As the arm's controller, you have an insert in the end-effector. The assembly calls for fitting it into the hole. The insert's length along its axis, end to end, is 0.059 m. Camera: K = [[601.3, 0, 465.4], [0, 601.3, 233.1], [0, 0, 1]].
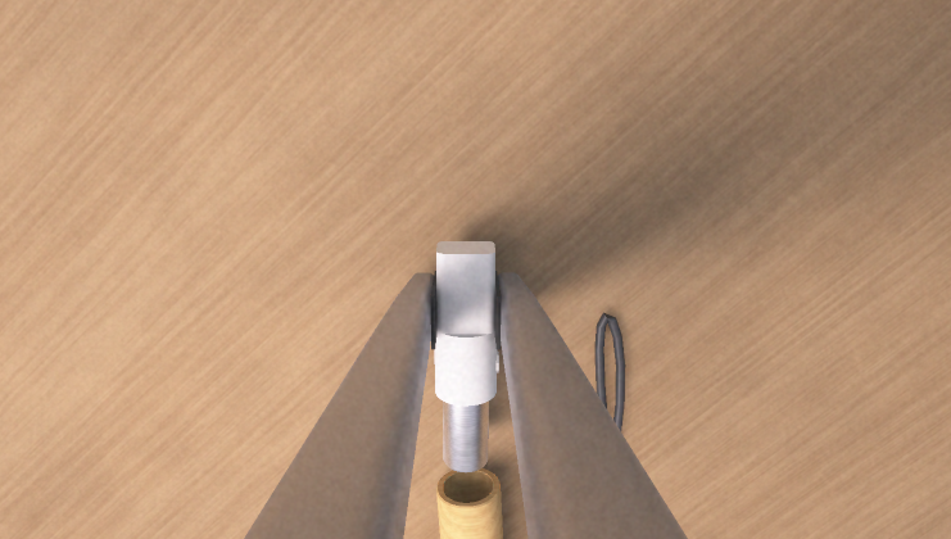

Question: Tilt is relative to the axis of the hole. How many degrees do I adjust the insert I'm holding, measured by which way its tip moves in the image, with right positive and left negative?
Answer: 3°

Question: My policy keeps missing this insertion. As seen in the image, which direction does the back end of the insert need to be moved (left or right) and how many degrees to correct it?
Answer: Left, 3 degrees

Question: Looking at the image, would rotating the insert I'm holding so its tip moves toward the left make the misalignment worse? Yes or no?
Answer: Yes

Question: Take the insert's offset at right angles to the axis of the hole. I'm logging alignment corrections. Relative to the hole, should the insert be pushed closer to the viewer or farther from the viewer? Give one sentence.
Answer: It should be pushed farther from the viewer.
